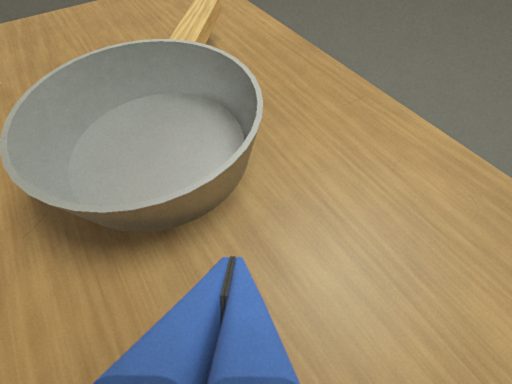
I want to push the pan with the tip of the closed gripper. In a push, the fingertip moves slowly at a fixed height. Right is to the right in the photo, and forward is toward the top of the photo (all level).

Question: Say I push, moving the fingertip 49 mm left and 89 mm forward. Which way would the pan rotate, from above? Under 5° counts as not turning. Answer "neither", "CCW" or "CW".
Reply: neither

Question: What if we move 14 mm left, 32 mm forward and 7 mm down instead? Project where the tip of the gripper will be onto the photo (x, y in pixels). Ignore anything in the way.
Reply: [209, 216]

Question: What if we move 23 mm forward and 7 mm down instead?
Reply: [235, 233]
